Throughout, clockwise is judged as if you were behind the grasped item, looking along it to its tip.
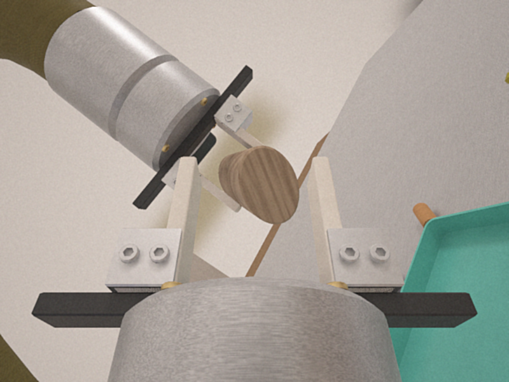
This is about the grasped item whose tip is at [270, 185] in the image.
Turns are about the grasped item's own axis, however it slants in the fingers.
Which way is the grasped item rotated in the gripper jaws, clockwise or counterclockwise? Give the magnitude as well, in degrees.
counterclockwise, 28°
